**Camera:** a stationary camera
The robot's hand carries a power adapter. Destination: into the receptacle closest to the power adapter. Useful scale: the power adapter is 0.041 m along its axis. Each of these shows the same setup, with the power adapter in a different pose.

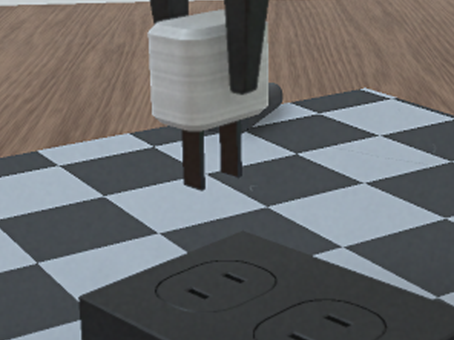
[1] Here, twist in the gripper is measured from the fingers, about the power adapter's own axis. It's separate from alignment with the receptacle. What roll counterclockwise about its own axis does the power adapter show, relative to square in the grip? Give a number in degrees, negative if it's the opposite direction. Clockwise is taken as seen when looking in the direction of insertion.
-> 0
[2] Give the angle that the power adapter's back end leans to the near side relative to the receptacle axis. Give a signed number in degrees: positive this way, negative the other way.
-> 0
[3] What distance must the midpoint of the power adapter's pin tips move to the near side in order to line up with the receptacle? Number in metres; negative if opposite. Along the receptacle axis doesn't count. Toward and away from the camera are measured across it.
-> 0.0000
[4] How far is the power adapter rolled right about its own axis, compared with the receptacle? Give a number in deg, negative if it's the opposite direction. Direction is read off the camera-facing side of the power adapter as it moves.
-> 0
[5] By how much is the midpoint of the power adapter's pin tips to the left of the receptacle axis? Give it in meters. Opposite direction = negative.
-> 0.0000
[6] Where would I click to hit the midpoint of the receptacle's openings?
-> [216, 284]
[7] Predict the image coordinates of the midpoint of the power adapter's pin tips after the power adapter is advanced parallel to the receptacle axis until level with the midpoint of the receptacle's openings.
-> [216, 284]

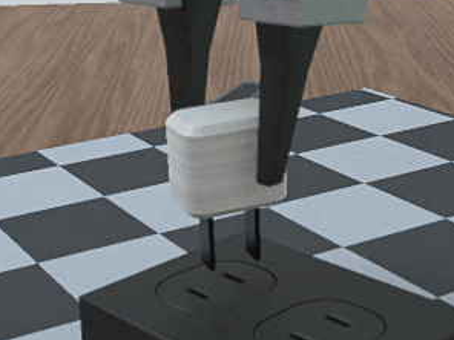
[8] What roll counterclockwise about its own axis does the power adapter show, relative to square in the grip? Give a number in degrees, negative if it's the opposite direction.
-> -25
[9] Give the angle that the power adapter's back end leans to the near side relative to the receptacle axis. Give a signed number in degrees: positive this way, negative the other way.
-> +2
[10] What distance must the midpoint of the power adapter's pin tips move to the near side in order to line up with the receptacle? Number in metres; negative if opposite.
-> +0.0037
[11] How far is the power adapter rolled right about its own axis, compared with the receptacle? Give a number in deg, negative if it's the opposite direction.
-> -21
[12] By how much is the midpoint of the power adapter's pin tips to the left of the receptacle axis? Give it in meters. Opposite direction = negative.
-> -0.0040
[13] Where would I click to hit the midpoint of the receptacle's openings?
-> [216, 284]
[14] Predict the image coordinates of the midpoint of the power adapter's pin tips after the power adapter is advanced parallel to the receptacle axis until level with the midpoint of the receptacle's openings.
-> [231, 278]

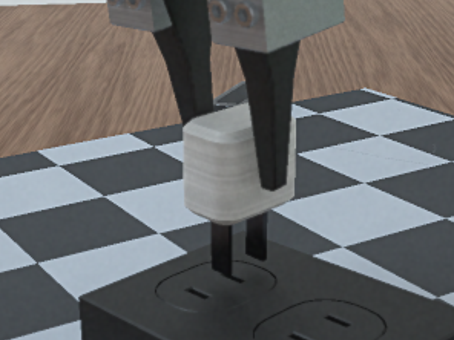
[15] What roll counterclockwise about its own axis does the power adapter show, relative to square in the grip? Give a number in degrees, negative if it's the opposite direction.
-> 0
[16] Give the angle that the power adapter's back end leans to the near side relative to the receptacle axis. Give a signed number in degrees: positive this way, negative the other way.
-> +2
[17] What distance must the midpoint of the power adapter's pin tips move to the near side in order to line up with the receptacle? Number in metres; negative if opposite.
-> +0.0060
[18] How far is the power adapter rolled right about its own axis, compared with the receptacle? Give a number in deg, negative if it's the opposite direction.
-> 0
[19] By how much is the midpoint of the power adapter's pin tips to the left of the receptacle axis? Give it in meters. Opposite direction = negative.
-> -0.0061
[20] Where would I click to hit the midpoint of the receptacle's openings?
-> [216, 284]
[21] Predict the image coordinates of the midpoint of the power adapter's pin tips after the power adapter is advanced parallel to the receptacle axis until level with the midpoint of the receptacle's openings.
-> [239, 274]

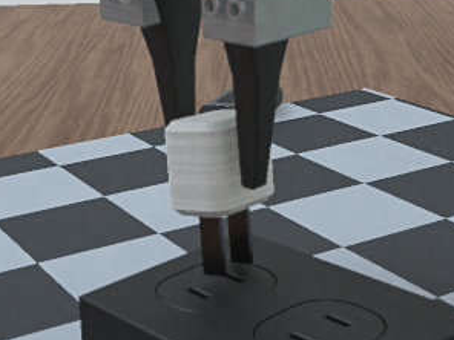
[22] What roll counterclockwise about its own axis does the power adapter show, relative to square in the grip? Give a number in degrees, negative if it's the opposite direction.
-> +11
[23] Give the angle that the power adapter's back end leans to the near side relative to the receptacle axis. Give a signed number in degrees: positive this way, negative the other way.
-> -9
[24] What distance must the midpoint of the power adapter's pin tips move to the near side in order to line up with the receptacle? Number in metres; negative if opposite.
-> +0.0070
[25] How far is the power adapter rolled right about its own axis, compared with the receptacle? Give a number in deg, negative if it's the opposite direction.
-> +12
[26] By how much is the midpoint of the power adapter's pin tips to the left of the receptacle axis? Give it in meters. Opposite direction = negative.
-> -0.0034
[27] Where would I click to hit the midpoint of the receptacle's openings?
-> [216, 284]
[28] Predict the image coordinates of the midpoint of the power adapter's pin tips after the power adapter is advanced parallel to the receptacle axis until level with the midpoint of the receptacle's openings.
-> [229, 273]

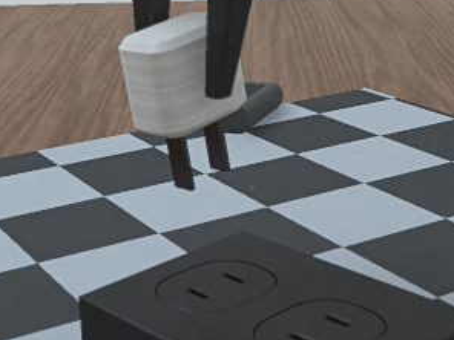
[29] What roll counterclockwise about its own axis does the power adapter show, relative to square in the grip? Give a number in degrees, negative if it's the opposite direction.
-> +1
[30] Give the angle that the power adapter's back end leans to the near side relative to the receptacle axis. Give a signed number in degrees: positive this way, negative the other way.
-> +3
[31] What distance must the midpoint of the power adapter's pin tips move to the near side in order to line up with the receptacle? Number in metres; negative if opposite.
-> +0.0076
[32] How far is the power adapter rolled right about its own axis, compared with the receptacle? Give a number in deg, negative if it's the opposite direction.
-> 0
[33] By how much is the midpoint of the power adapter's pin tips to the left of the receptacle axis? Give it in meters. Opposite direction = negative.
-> +0.0025
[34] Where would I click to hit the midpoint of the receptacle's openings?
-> [216, 284]
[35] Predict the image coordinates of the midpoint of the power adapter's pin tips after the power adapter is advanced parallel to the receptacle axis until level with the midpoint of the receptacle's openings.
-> [206, 272]

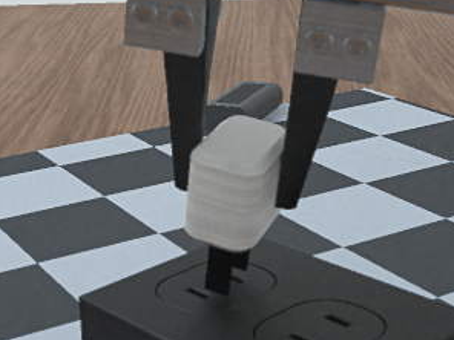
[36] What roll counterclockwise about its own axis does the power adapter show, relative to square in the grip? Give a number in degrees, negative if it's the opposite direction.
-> -12
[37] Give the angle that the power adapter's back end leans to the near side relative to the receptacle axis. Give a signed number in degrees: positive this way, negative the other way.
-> +10
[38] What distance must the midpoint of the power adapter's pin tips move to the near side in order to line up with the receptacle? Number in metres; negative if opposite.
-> +0.0002
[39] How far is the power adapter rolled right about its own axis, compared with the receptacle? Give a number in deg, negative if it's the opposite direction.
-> +24
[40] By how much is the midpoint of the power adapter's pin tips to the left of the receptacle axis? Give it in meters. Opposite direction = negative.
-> -0.0026
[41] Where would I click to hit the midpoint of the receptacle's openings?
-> [216, 284]
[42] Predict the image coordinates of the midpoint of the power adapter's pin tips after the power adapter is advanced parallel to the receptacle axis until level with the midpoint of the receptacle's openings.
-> [226, 284]

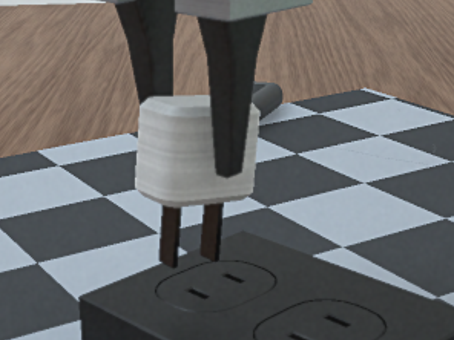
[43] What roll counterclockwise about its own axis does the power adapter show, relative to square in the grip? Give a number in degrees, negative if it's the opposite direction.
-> -7
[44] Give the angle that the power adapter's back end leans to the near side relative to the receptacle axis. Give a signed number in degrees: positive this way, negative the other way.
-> -6
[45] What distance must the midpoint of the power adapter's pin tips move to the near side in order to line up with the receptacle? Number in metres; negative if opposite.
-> -0.0055
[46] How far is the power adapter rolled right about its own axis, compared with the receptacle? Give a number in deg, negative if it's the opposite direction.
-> -7
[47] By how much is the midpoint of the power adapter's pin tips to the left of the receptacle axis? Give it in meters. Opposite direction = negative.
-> +0.0068
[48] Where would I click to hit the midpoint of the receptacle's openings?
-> [216, 284]
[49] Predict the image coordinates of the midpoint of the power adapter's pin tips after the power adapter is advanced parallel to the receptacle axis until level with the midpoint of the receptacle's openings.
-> [190, 295]

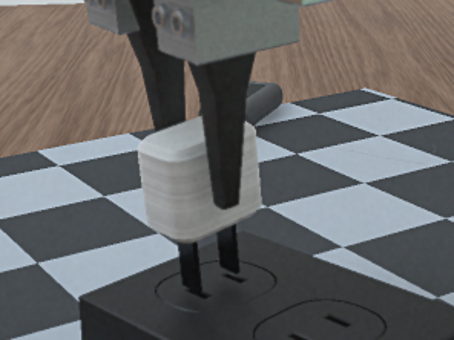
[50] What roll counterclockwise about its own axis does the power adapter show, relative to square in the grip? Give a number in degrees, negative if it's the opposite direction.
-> +9
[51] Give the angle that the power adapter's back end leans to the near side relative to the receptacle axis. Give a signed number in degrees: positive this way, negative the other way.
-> +4
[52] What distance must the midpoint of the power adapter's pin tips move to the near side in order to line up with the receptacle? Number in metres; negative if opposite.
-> -0.0011
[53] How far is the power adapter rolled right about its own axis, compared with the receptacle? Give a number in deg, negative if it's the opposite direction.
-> -3
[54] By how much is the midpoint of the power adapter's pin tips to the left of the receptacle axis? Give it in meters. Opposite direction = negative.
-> +0.0012
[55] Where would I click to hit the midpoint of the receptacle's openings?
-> [216, 284]
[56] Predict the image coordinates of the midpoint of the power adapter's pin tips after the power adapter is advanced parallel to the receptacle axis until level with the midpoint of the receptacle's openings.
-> [211, 286]
